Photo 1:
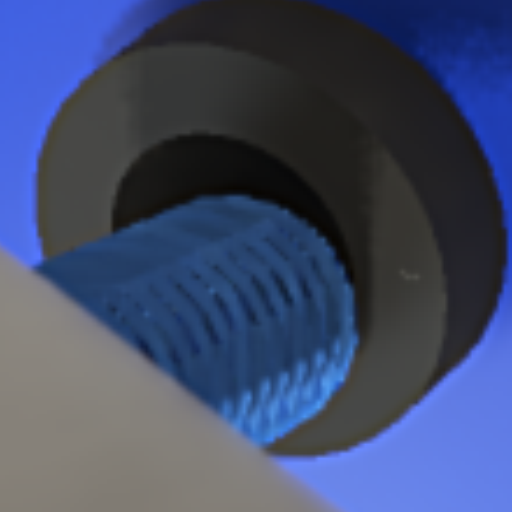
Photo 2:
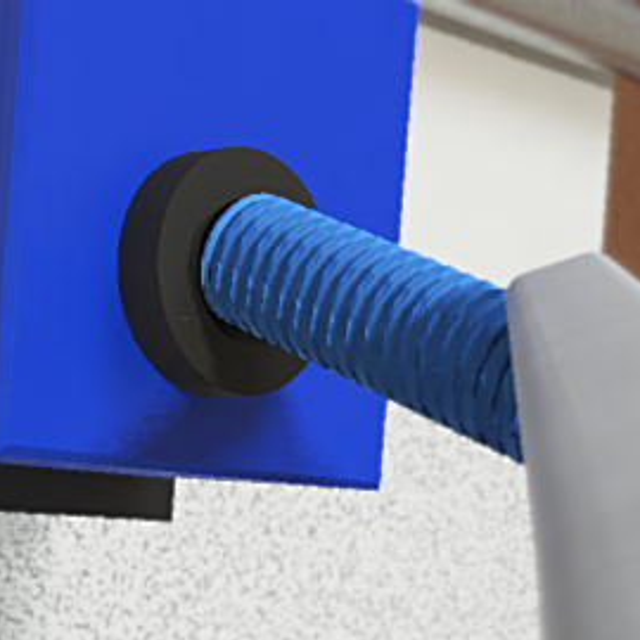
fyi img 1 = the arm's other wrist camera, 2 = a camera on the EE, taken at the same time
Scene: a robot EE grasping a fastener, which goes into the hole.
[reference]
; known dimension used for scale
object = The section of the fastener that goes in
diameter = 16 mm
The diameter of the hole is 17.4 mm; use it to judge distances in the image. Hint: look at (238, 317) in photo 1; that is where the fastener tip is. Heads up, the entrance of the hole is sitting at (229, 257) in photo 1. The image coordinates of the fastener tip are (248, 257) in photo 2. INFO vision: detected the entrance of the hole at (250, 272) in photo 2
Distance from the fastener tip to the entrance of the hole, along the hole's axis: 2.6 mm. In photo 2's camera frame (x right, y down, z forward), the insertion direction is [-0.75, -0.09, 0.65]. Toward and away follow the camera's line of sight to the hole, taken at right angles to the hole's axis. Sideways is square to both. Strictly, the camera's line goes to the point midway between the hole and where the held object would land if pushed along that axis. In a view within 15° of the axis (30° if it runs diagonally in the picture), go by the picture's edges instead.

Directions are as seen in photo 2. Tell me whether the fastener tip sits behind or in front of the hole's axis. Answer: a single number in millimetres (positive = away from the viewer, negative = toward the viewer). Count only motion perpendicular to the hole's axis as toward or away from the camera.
-3
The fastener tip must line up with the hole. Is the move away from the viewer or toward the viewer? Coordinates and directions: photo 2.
Away
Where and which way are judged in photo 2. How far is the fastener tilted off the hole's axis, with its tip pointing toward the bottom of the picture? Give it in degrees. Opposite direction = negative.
-19.8
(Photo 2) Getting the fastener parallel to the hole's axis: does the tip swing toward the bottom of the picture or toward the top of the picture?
Down
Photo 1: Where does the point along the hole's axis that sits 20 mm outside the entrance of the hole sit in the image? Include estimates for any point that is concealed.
(44, 413)
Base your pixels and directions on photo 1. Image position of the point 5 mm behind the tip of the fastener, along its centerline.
(204, 333)
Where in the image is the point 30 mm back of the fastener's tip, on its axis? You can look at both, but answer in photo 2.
(438, 342)
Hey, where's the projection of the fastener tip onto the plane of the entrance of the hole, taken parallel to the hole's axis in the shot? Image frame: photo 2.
(233, 258)
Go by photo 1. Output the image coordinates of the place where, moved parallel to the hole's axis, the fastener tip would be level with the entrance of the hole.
(261, 297)
